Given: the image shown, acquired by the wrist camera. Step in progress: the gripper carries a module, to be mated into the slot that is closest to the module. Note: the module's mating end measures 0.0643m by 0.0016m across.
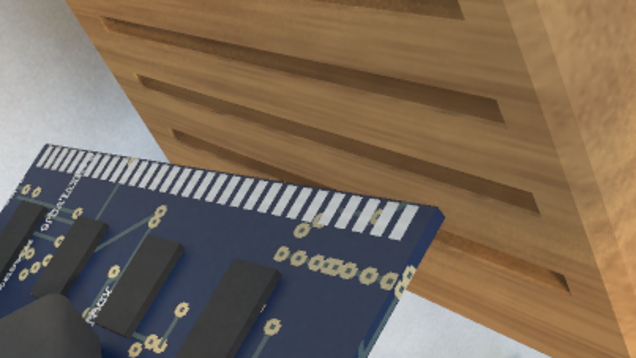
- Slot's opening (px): (285, 127)
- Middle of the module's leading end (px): (195, 169)
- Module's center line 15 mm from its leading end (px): (128, 277)
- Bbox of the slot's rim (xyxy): [134, 74, 538, 215]
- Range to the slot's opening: 11.5 cm
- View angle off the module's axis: 72°
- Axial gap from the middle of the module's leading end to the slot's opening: 11.9 mm
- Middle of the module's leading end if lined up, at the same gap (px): (214, 193)
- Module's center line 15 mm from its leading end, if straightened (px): (102, 256)
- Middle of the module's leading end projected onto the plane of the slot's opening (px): (266, 103)

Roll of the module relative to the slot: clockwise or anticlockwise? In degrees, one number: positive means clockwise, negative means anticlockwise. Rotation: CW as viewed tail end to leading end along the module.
-2

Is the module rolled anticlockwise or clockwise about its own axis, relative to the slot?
Anticlockwise

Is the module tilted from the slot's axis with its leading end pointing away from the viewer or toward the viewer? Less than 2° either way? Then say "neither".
neither

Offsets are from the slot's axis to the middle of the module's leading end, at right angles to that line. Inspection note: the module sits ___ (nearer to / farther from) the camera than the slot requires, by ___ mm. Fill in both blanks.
Nearer to, 1.2 mm

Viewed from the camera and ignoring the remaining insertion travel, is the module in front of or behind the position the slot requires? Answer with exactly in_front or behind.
in_front
